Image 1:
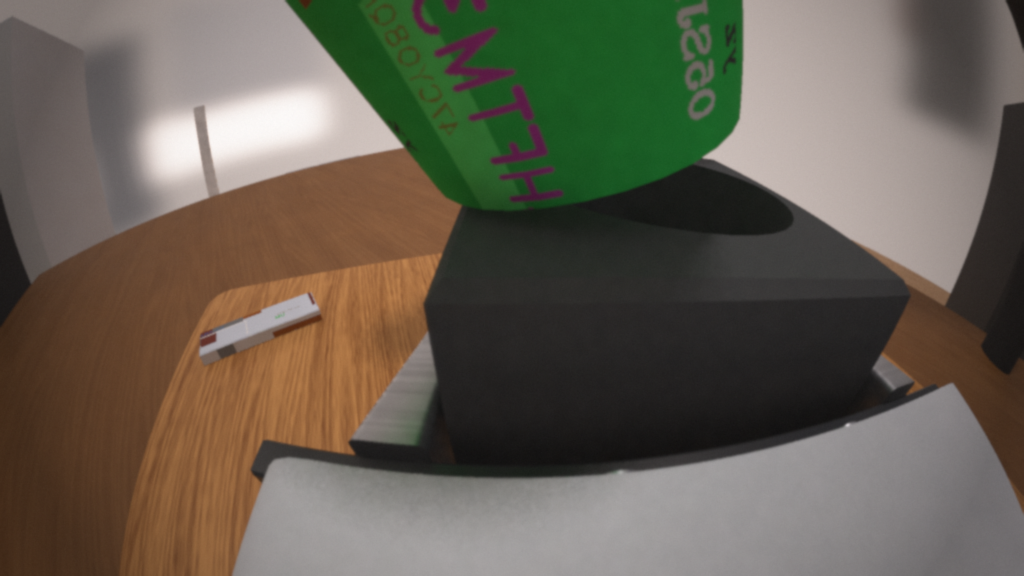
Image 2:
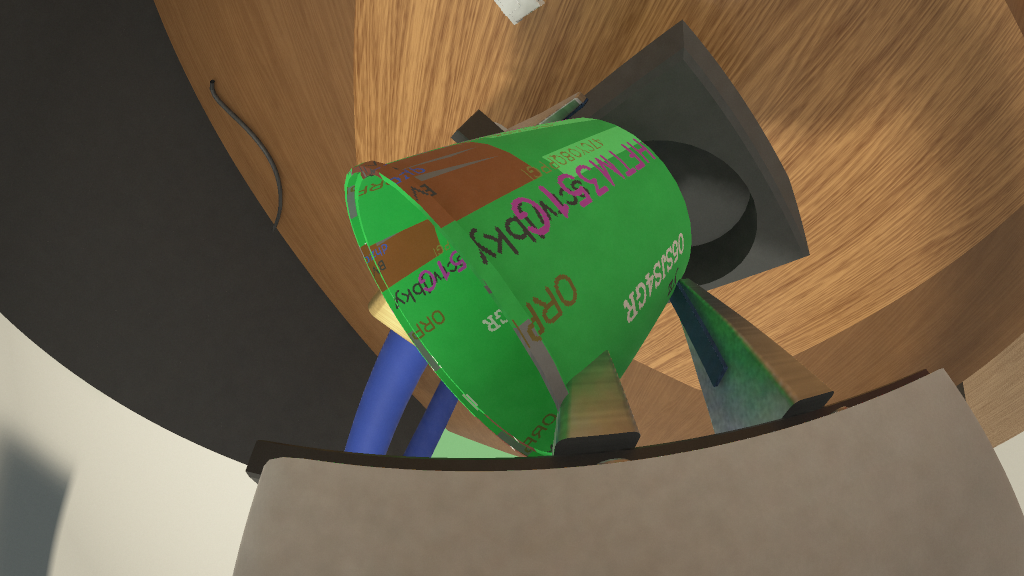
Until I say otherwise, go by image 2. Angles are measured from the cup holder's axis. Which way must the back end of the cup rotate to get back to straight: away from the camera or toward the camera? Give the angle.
Away from the camera, 4°

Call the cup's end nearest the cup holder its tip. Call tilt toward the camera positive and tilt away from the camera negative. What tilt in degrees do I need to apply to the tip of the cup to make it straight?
+4°

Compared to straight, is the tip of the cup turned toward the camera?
No

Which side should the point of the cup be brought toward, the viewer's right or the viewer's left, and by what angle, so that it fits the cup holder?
The viewer's left, 24°

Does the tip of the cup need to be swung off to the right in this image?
No.

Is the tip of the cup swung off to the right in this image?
Yes.

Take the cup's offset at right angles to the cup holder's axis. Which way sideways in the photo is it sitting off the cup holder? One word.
left

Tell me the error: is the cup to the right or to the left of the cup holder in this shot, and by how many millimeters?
To the left, 18.8 millimeters

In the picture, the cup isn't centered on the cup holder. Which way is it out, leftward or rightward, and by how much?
Leftward, 18.8 mm

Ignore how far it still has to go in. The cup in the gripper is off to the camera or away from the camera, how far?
To the camera, 7.7 mm.

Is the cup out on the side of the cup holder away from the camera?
No
